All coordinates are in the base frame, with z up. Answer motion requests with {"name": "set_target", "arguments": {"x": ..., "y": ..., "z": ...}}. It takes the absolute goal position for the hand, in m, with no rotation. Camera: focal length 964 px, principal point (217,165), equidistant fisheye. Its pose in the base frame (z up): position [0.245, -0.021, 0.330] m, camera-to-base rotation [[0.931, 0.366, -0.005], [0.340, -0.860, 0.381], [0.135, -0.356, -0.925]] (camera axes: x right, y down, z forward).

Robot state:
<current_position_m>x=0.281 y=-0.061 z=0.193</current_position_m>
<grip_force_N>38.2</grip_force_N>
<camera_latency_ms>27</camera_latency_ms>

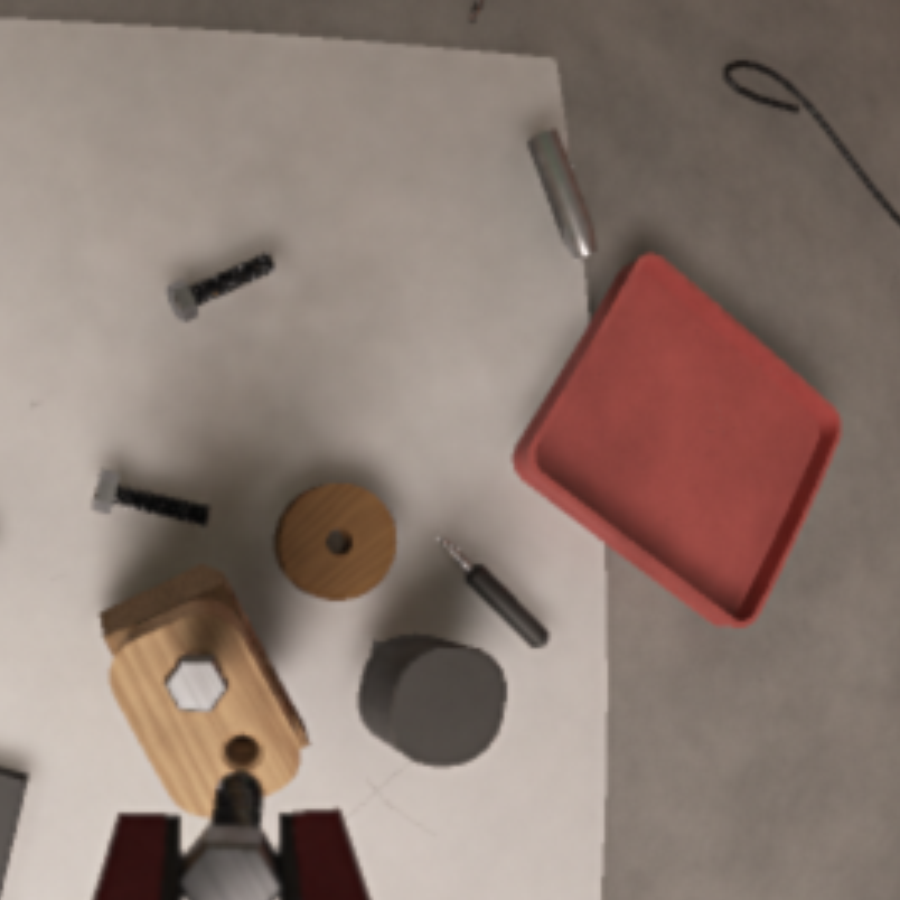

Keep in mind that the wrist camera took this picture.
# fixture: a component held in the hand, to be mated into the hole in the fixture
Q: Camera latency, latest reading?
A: 27 ms
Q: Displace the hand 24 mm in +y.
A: {"name": "set_target", "arguments": {"x": 0.281, "y": -0.037, "z": 0.193}}
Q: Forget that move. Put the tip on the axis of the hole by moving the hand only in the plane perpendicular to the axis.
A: {"name": "set_target", "arguments": {"x": 0.288, "y": -0.075, "z": 0.192}}
